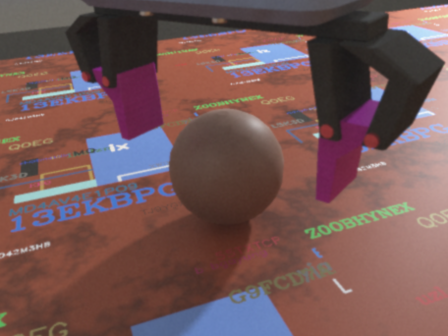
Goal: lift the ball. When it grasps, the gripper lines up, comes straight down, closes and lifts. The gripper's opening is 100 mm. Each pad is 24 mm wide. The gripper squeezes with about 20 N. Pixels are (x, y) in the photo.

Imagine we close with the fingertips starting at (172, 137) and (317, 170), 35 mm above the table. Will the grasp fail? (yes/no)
no
